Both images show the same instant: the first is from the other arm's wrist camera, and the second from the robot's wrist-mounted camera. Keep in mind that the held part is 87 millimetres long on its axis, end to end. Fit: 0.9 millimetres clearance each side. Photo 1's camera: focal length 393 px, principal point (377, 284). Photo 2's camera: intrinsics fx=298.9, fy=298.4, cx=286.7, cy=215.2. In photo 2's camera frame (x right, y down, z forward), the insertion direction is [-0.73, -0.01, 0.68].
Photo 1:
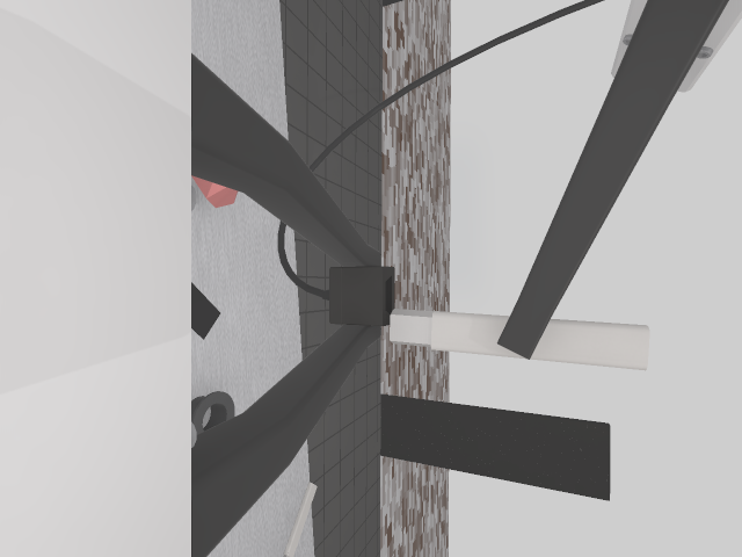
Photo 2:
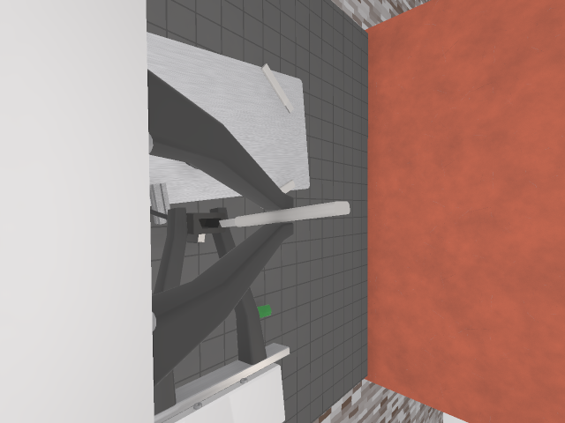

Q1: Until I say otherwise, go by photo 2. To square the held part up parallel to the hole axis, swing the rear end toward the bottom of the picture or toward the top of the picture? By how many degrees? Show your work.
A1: Leading end at (227, 223)
50 mm back along its center line: (283, 215)
If it were straight, that would be at (281, 226)
The difference has a component of 10.6 px toward the top of the picture
At about 1.8 px/mm, that's 10.6 / 1.8 = 5.9 mm
Its rear end leans asin(5.9 / 50) = 7° that way, so its leading end points toward the bottom of the picture
Answer: 7 degrees down

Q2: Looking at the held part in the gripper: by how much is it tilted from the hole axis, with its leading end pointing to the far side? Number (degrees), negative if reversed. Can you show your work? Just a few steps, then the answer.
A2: If it were straight, the held part would be seen about 36° from end-on
It's seen about 38° from end-on
Its rear end leans 38 - 36 = 2° to the far side, so its leading end points to the near side
Answer: -2

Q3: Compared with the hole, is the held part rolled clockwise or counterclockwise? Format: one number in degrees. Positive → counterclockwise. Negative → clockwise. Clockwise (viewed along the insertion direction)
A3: 1

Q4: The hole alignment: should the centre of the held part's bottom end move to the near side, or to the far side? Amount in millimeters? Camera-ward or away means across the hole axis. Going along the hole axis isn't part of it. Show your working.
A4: Photo 2: leading end at (227, 223), hole at (210, 223)
Photo 1: leading end at (391, 326), hole at (388, 295)
Let g be the gap along the axis, d the offset away from photo 2's camera, and s the offset downward in photo 2
s ≈ -0.5 mm
In photo 2 it looks 11.0 mm out along the axis: 0.54 g + 0.84 d = 11.0
In photo 1 it looks 1.1 mm out along the axis: 0.92 g - 0.02 d - 0.38 s = 1.1
Solving: g = 1.3 mm, d = 12.3 mm
Answer: 12.3 mm to the near side

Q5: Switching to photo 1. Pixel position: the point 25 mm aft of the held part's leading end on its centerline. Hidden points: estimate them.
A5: (455, 332)

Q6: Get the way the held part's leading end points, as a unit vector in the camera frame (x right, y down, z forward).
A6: [-0.95, -0.05, 0.30]

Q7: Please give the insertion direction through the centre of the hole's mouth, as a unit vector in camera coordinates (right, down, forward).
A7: [-0.91, 0.00, 0.41]

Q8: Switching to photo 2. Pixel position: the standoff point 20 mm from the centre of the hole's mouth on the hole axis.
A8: (229, 224)

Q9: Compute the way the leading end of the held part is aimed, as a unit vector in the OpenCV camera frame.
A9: [-0.76, 0.10, 0.64]

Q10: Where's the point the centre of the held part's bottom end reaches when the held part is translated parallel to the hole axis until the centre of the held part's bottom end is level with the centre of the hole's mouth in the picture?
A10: (226, 223)

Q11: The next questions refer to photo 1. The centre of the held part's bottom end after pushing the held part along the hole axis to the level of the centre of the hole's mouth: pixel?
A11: (388, 326)

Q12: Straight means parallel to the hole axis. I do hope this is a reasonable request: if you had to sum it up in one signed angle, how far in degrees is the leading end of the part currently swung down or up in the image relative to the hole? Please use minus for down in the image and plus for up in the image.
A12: +2°

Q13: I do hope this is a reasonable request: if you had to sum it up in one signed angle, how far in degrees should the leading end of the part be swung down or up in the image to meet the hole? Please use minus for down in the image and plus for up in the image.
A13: -2°

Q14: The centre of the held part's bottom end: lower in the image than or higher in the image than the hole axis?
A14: lower
